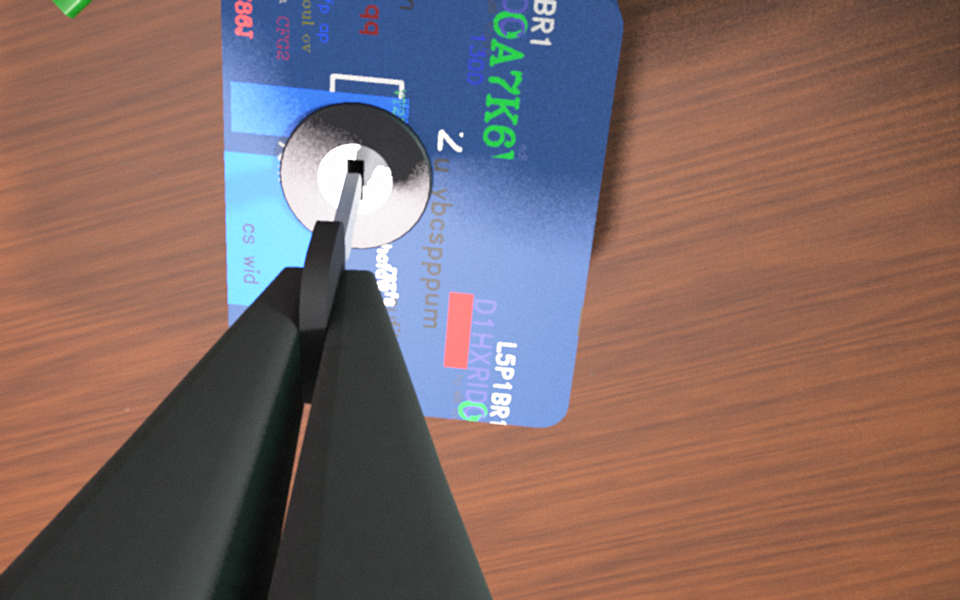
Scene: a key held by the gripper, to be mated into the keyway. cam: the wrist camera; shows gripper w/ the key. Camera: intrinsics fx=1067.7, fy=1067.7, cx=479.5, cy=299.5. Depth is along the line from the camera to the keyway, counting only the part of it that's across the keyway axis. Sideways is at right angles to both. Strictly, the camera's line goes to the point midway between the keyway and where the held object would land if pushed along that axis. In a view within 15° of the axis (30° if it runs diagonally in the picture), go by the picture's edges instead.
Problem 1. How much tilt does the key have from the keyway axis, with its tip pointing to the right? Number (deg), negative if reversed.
-5

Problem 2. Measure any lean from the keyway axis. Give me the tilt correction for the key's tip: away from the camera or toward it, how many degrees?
Away from the camera, 3°

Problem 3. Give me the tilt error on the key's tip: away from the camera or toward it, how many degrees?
Toward the camera, 3°

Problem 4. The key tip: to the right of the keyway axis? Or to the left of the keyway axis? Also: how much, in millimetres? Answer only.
0.2 mm right

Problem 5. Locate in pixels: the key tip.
[354, 183]

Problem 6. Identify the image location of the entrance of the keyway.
[355, 179]

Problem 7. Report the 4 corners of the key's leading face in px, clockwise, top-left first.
[347, 178], [361, 178], [361, 189], [347, 188]

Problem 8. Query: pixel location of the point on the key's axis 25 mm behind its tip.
[337, 256]

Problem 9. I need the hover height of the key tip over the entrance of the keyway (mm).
1.8

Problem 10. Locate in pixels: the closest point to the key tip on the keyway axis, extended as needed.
[353, 183]
